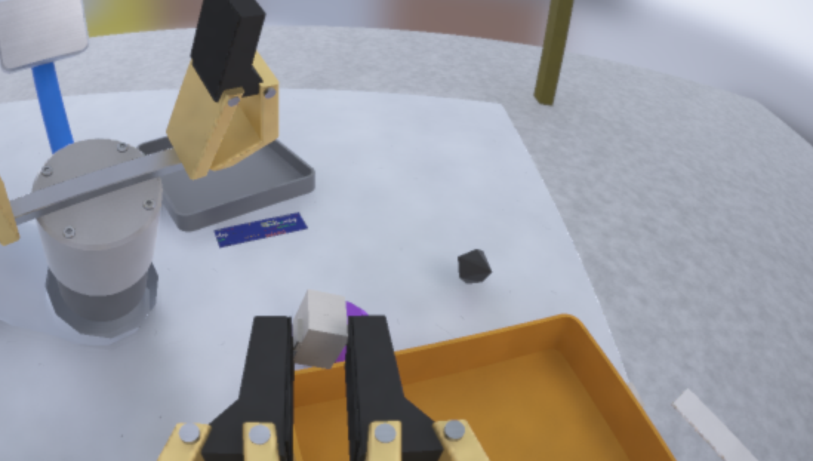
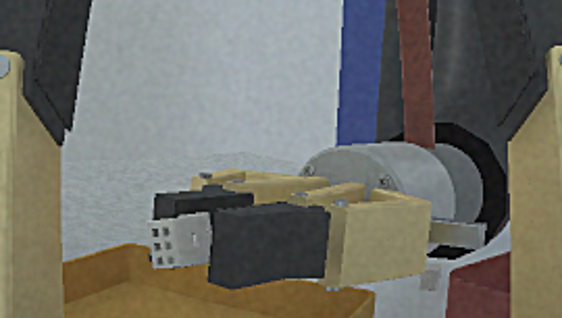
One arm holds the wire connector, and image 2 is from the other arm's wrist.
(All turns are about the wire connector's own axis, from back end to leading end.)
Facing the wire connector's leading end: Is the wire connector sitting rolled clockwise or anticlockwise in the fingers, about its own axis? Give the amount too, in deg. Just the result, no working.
Anticlockwise, 18.6°
